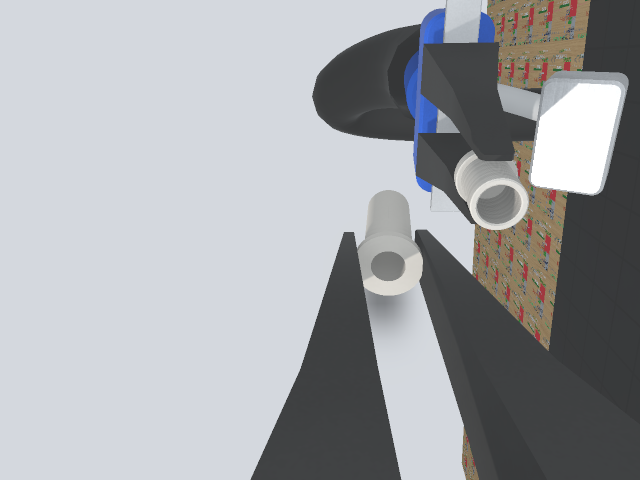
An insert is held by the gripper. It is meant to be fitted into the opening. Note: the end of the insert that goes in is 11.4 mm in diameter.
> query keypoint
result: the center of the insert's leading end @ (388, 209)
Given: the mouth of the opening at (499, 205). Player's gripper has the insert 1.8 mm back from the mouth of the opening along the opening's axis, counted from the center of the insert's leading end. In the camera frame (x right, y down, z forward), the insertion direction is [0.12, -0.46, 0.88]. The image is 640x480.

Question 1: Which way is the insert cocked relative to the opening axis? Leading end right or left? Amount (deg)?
left, 0.1 degrees
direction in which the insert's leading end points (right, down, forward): [0.12, -0.45, 0.88]
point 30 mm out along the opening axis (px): (526, 260)

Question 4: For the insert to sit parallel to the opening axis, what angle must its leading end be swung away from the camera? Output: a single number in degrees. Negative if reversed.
-0.4
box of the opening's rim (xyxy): [477, 185, 521, 224]
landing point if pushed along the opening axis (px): (388, 206)
